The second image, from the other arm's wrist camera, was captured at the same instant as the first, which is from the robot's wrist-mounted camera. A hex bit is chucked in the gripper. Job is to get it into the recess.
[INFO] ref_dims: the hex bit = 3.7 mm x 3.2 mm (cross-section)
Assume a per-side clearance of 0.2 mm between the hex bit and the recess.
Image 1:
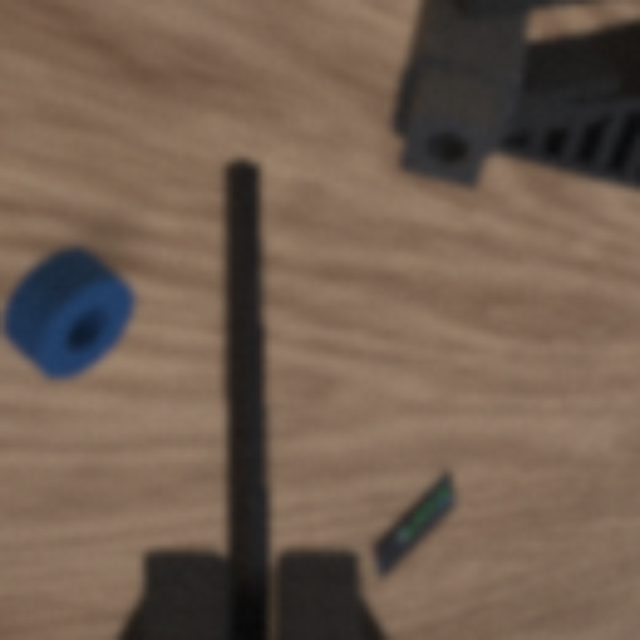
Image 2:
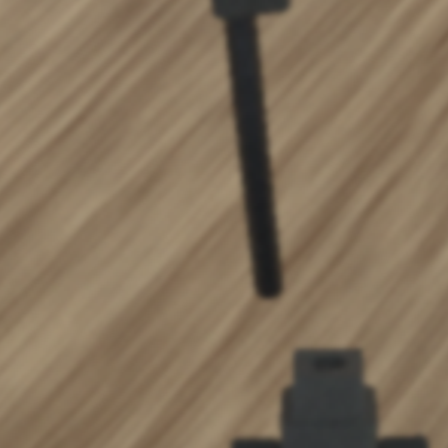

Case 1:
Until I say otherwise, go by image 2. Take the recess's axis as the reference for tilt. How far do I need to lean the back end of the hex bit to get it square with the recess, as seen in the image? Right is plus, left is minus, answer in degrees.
3°
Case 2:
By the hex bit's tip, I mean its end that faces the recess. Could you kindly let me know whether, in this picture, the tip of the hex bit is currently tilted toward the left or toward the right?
The tip is tilted toward the right.
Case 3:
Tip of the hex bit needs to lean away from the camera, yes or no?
No
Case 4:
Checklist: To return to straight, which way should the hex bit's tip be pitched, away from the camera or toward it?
The tip should be pitched 14° toward the camera.
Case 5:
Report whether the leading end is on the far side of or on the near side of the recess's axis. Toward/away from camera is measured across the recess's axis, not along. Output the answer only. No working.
Far side
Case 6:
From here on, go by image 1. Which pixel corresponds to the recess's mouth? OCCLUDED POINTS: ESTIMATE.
(445, 149)
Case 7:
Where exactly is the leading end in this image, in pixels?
(241, 169)
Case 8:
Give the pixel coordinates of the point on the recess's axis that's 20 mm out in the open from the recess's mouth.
(409, 323)
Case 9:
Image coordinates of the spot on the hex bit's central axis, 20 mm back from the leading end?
(245, 355)
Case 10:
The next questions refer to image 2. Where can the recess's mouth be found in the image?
(328, 362)
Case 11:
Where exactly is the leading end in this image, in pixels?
(269, 292)
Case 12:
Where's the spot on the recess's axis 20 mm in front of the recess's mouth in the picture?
(325, 192)
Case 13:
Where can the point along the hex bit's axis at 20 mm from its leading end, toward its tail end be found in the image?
(254, 156)
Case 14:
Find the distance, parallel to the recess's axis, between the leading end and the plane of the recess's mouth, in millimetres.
1.4 mm
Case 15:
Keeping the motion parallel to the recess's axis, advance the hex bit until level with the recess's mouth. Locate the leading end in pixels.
(269, 302)
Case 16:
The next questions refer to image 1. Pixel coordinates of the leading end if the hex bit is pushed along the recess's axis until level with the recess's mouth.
(245, 158)
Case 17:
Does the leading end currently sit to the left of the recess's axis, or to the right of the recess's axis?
Left
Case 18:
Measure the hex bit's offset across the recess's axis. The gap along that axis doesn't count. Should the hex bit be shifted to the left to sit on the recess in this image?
No
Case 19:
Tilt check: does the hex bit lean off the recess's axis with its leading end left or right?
Left
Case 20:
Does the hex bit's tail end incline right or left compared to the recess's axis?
Right
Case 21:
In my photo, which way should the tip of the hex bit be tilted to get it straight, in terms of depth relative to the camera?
Away from the camera
